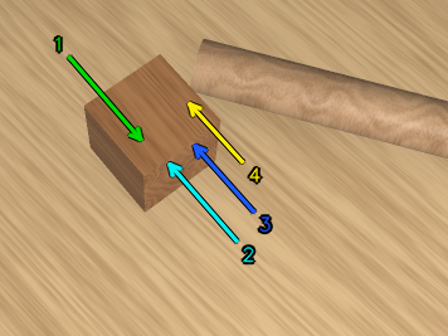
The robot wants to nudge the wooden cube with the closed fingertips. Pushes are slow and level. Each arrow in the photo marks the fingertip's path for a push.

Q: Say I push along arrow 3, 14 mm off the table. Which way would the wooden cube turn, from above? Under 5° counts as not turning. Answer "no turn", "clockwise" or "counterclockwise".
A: counterclockwise
